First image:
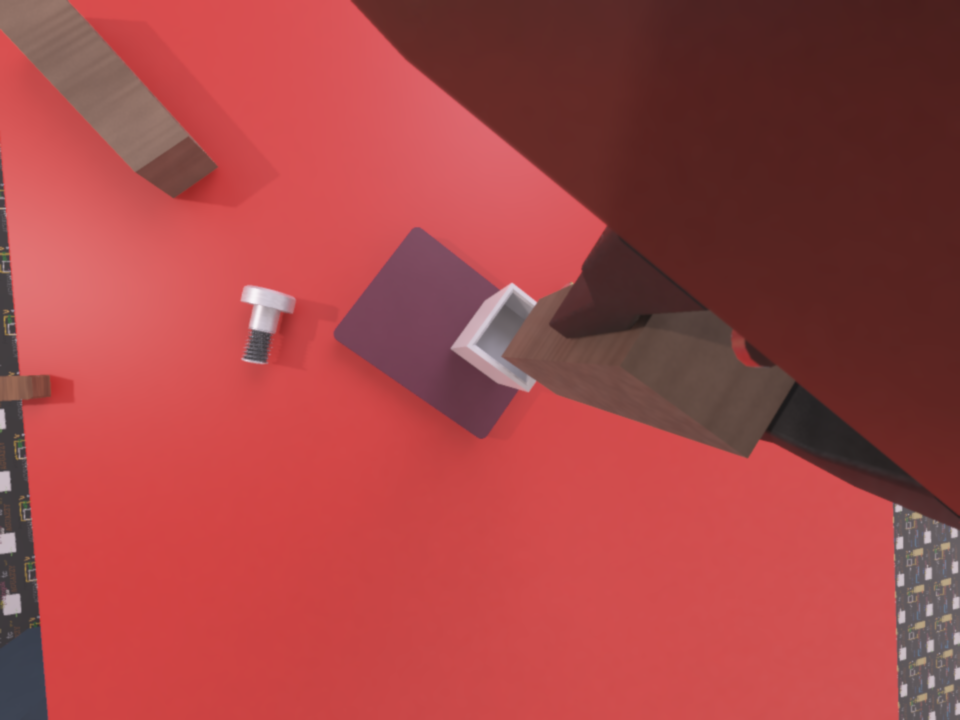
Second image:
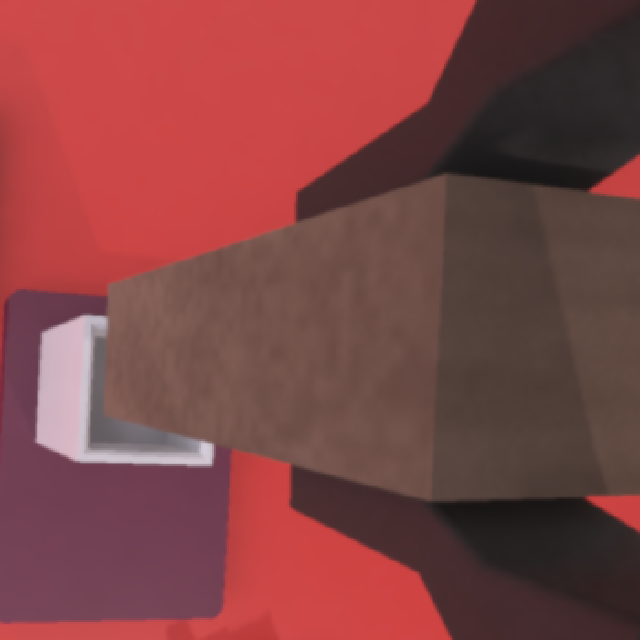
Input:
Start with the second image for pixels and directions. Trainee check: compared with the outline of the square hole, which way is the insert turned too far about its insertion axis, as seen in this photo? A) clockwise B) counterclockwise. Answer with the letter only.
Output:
B
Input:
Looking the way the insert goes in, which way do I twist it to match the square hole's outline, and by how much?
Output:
Clockwise, 2°
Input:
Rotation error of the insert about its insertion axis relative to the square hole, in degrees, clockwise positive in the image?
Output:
-2
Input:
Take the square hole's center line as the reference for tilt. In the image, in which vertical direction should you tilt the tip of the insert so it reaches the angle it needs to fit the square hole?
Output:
Down
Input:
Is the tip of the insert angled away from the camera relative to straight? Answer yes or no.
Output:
no
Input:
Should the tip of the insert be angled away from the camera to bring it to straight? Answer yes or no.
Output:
yes
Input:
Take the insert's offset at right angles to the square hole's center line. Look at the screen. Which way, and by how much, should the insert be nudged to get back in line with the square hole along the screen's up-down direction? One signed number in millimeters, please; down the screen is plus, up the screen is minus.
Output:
+8.5 mm
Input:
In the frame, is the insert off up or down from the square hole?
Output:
up
